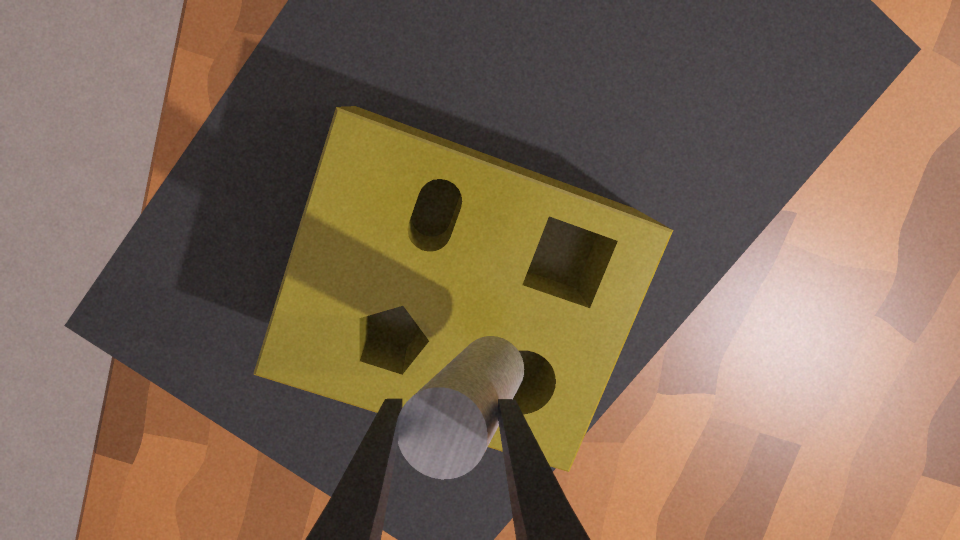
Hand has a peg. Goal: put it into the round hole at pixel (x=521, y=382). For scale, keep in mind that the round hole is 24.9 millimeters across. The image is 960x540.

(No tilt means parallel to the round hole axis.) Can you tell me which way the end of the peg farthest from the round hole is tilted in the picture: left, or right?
Left
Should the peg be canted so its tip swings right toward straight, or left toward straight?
Left
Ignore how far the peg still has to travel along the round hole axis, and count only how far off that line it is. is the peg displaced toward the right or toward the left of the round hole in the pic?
toward the left
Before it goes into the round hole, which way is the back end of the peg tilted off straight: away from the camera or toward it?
The back end is tilted 12° toward the camera.
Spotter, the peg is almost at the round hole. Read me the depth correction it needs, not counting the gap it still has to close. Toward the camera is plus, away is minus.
-18.8 mm
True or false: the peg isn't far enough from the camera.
True
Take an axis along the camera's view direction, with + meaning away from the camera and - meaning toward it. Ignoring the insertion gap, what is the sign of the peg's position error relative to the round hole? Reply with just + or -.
-
